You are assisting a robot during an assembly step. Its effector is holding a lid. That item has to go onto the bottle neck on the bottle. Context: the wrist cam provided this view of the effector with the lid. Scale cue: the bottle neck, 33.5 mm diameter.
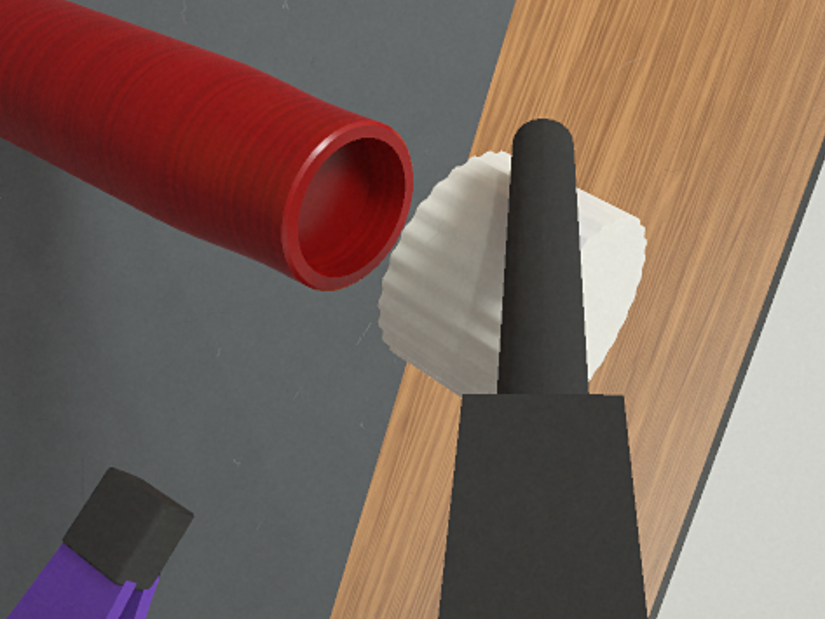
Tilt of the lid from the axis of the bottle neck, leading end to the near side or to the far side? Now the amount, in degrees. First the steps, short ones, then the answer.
Leading end at (458, 255)
10 mm back along its center line: (503, 281)
If it were straight, that would be at (504, 275)
The difference has a component of 2.5 px to the far side
At about 2.98 px/mm, that's 2.5 / 2.98 = 0.8 mm
Its tail end leans asin(0.8 / 10) = 5° that way, so its leading end points to the near side
So: 5° to the near side
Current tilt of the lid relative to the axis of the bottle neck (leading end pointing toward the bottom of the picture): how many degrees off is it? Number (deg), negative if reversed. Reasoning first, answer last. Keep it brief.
Leading end at (458, 255)
10 mm back along its center line: (503, 281)
If it were straight, that would be at (504, 275)
The difference has a component of 5.9 px toward the bottom of the picture
At about 6.01 px/mm, that's 5.9 / 6.01 = 1.0 mm
Its tail end leans asin(1.0 / 10) = 6° that way, so its leading end points toward the top of the picture
So: -6
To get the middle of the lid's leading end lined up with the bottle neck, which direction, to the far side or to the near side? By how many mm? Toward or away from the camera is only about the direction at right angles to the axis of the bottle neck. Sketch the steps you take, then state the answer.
Leading end at (458, 255), bottle neck at (354, 208)
Gap along the axis ≈ 25.3 mm
Pushed straight on, it lands at (353, 209)
Its miss has a component of 0.3 px to the near side
Scale that way ≈ 3.51 px/mm
Offset = 0.3 / 3.51 = 0.1 mm
So: 0.1 mm to the far side
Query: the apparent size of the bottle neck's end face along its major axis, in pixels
173
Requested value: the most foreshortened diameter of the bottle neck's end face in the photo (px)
112
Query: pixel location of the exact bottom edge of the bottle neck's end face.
(318, 287)
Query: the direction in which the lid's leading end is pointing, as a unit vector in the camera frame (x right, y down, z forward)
[-0.80, -0.41, 0.44]
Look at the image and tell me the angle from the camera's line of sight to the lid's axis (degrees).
62
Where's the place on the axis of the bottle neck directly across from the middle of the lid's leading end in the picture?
(459, 254)
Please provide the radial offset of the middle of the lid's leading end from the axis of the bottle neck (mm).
0.3
